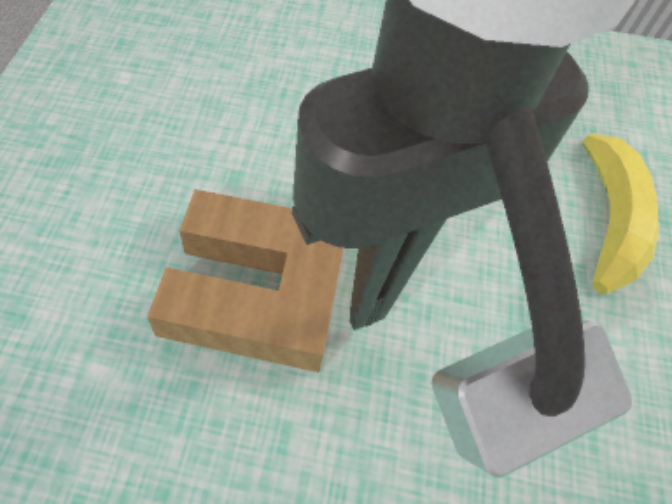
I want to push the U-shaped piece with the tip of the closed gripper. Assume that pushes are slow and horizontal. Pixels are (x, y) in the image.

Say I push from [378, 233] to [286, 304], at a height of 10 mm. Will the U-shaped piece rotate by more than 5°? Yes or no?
Yes
